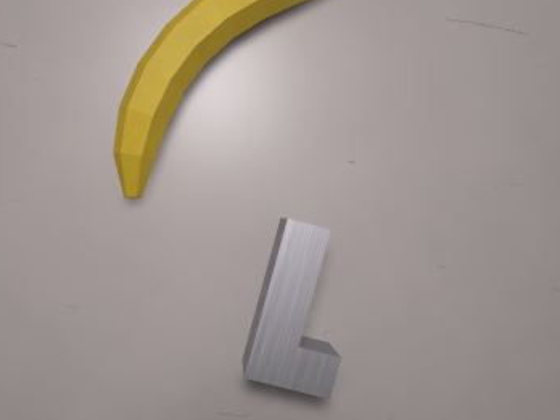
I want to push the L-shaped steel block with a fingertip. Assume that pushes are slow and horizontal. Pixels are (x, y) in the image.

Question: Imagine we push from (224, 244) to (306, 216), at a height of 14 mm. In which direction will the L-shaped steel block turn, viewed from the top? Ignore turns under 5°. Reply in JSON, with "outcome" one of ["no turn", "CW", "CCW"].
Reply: {"outcome": "CW"}
